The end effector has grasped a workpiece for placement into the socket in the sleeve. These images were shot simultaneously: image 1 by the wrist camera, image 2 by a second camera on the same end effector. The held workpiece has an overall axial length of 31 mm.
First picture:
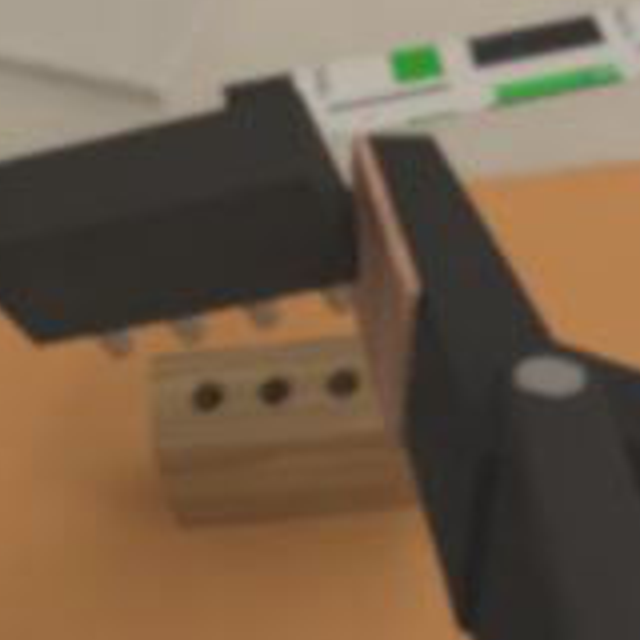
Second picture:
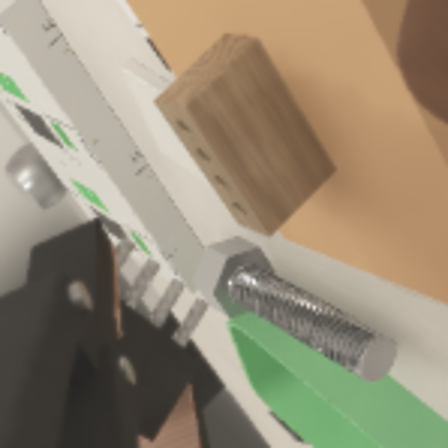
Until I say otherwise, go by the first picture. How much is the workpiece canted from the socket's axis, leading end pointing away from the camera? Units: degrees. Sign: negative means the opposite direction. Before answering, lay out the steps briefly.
Leading end at (229, 324)
30 mm back along its center line: (125, 181)
If it were straight, that would be at (189, 132)
The difference has a component of 30.2 px toward the camera
At about 8.59 px/mm, that's 30.2 / 8.59 = 3.5 mm
Its tail end leans asin(3.5 / 30) = 7° that way, so its leading end points away from the camera
Answer: +7
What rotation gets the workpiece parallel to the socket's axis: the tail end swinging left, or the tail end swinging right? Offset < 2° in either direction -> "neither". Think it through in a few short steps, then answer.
Leading end at (229, 324)
30 mm back along its center line: (125, 181)
If it were straight, that would be at (189, 132)
The difference has a component of 71.3 px left
At about 11.48 px/mm, that's 71.3 / 11.48 = 6.2 mm
Its tail end leans asin(6.2 / 30) = 12° that way, so its leading end points right
Answer: right
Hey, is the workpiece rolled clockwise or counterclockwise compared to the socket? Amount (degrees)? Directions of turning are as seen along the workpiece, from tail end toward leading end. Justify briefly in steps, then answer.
Across its leading end, its midline runs from (108, 348) to (355, 297)
Matched to the socket, that would run from (108, 348) to (355, 297)
So it's rolled about 0°
Answer: 0°
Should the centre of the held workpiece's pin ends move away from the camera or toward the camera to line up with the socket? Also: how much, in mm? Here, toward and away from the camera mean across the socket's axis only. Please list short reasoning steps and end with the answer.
The first picture: leading end at (229, 324), socket at (307, 385)
The second picture: leading end at (167, 272), socket at (212, 170)
Let g be the gap along the axis, d the offset away from the first picture's camera, and s the offset to the right in the first picture
s ≈ -7.2 mm
In the first picture it looks 7.4 mm out along the axis: 0.53 g + 0.85 d + 0.03 s = 7.4
In the second picture it looks 21.4 mm out along the axis: 0.96 g + 0.26 d - 0.12 s = 21.4
Solving: g = 22.8 mm, d = -5.3 mm
Answer: 5.3 mm away
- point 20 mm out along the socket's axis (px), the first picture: (293, 288)
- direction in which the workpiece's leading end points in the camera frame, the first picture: [0.34, 0.59, 0.73]
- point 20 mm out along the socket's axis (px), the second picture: (147, 234)
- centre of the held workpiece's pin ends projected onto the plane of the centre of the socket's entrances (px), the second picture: (242, 198)
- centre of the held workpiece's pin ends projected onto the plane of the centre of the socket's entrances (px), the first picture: (252, 433)
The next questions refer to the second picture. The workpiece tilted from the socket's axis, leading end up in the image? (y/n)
yes
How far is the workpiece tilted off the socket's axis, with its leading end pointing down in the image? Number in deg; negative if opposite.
-14
